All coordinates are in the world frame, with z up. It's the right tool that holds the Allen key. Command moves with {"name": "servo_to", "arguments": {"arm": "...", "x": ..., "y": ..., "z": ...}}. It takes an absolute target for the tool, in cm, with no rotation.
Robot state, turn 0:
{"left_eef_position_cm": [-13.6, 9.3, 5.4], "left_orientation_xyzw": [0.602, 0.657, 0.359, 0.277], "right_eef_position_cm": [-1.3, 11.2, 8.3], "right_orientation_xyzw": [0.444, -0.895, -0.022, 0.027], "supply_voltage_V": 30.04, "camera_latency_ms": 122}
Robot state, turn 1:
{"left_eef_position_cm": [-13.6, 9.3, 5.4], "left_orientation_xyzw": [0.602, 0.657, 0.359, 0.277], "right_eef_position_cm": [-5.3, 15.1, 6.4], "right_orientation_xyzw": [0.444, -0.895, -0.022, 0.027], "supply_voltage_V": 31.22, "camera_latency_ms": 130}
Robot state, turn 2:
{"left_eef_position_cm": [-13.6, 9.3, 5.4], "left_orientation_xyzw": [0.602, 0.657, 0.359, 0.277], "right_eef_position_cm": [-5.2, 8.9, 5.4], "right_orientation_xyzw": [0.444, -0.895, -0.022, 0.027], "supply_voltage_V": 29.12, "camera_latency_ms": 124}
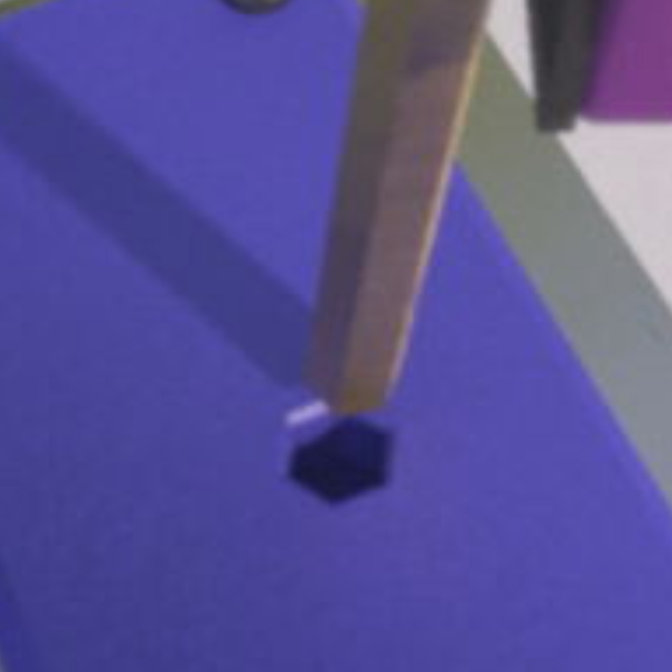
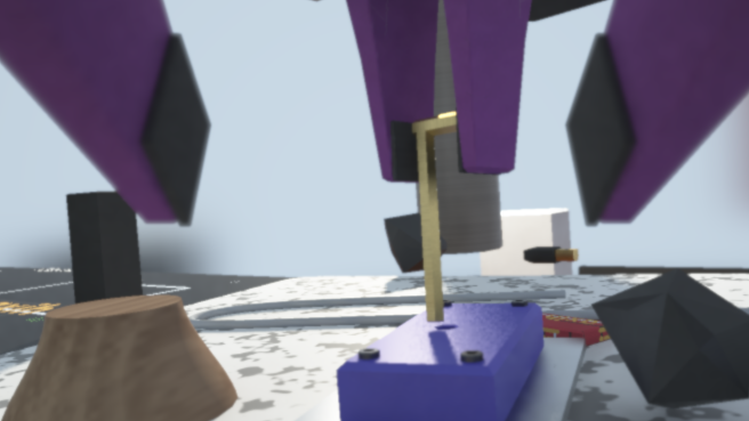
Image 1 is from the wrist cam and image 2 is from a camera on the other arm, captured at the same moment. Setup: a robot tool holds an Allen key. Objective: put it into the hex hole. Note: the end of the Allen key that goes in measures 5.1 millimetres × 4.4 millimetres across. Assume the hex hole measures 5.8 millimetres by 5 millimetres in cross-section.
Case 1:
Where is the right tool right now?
[-5.2, 8.9, 5.4]
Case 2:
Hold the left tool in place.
{"name": "servo_to", "arguments": {"arm": "left", "x": -13.6, "y": 9.3, "z": 5.4}}
